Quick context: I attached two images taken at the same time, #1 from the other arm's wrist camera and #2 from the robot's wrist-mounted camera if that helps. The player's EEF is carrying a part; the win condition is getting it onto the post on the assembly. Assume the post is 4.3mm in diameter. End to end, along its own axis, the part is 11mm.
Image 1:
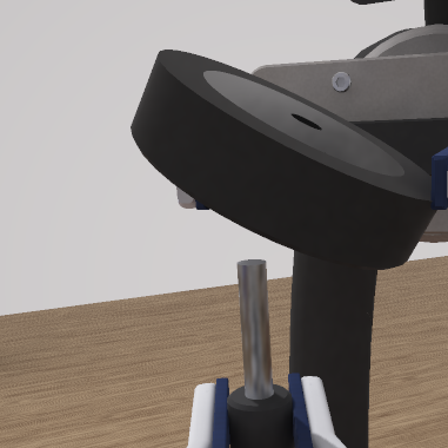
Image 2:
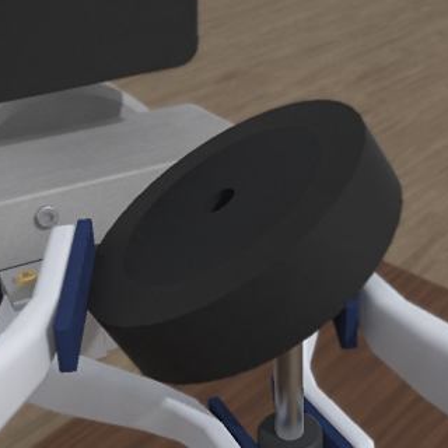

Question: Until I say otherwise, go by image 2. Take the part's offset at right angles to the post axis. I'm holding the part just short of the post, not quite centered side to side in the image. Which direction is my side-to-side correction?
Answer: Rightward.
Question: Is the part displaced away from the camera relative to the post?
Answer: No
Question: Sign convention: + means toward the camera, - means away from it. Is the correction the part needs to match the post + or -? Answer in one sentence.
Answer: The correction is -.
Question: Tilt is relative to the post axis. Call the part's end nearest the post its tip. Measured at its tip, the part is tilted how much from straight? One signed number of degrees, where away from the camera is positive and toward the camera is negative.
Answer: +3°
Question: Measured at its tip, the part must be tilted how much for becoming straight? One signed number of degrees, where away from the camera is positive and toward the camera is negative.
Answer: -3°
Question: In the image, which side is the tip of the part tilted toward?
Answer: Right
